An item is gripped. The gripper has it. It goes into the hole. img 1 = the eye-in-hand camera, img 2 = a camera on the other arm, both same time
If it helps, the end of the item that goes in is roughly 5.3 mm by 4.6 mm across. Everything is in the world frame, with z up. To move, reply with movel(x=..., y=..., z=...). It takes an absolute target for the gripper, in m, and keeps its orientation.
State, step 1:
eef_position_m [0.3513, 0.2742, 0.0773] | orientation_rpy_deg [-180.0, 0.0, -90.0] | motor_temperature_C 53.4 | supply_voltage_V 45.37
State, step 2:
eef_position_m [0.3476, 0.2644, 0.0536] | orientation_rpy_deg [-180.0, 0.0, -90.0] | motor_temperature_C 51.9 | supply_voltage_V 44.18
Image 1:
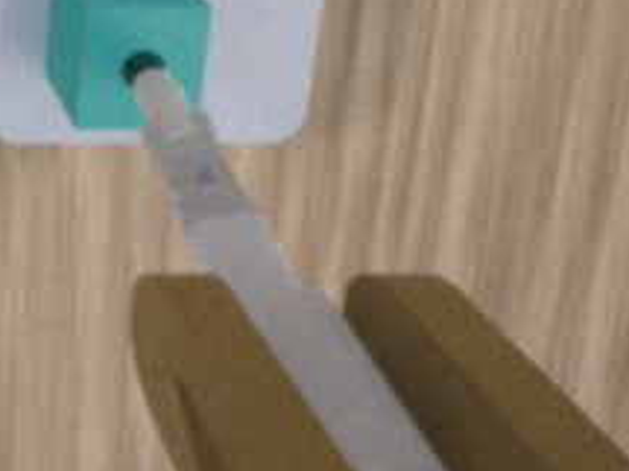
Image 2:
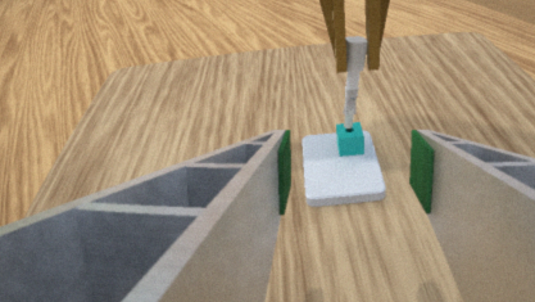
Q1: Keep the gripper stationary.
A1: movel(x=0.3476, y=0.2644, z=0.0536)

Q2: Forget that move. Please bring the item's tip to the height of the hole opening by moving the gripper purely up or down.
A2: movel(x=0.3476, y=0.2644, z=0.0518)

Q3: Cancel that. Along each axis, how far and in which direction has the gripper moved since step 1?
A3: [-0.0037, -0.0098, -0.0237]
